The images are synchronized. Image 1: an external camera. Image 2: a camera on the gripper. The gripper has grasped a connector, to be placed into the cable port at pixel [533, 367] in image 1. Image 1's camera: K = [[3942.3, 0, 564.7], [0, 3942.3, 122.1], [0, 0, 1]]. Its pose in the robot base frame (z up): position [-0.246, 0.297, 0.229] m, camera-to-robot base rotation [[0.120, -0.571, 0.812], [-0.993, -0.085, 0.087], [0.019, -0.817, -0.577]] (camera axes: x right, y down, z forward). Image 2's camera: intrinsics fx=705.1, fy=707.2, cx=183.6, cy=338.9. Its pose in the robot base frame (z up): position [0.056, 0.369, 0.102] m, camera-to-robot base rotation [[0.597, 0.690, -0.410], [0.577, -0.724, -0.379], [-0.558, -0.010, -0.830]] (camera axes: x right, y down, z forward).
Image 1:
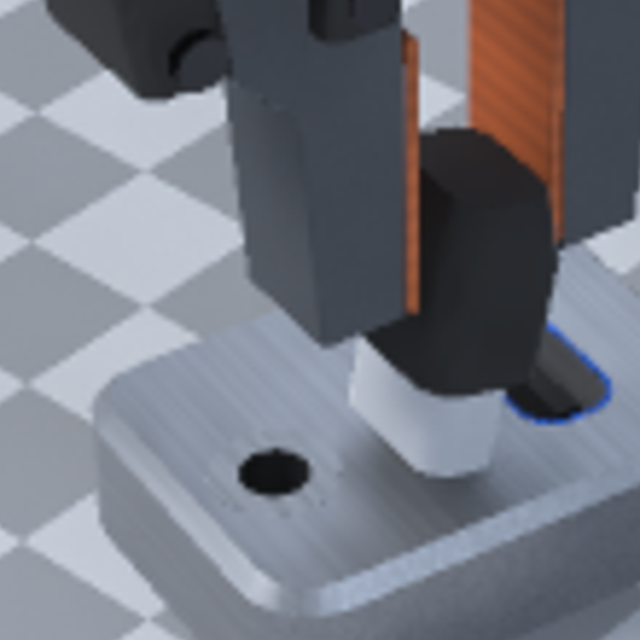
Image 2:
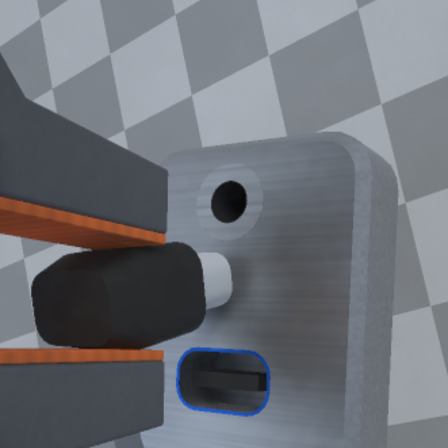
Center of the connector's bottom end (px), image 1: [418, 429]
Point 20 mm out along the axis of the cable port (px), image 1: [536, 182]
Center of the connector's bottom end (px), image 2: [190, 279]
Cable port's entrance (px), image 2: [221, 381]
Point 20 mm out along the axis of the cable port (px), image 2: [138, 387]
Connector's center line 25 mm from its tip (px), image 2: [74, 307]
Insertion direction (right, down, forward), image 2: [0.56, 0.01, 0.83]
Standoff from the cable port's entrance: 2.6 mm
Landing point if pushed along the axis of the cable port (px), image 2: [200, 281]
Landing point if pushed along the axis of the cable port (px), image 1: [418, 453]
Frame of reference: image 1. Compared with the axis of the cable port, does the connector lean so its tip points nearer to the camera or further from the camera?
Nearer
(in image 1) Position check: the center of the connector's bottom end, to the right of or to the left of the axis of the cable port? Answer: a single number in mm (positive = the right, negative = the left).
-9.8
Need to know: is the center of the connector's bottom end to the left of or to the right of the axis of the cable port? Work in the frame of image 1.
Left
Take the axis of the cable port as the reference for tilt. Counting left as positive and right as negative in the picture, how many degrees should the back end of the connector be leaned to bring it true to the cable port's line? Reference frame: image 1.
10.1°
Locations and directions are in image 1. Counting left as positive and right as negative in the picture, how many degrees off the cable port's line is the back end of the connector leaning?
-10.1°
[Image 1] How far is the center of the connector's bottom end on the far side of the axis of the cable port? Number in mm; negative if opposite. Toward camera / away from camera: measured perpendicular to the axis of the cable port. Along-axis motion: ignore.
-11.7
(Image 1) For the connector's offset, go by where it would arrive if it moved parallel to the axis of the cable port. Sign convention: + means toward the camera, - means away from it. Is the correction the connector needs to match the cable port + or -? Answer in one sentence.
The correction is -.
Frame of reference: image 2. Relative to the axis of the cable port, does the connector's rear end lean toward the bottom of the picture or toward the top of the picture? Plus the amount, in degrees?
Down, 12.0°
